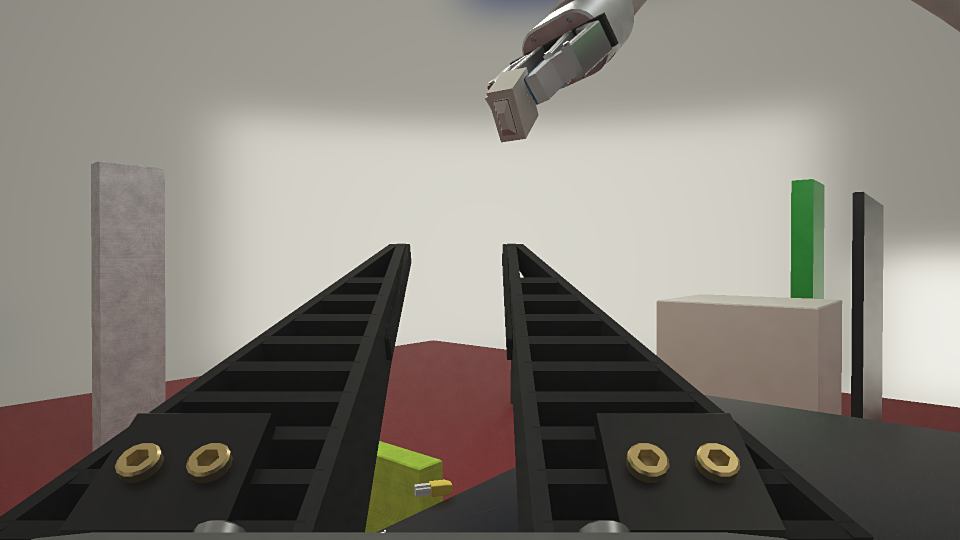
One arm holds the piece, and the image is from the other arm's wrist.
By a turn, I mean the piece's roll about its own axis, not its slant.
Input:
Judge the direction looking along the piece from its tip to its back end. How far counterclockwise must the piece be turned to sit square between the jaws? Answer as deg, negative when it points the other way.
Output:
16.9

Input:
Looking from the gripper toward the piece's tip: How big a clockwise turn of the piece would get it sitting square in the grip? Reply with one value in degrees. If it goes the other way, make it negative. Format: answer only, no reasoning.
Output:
16.9
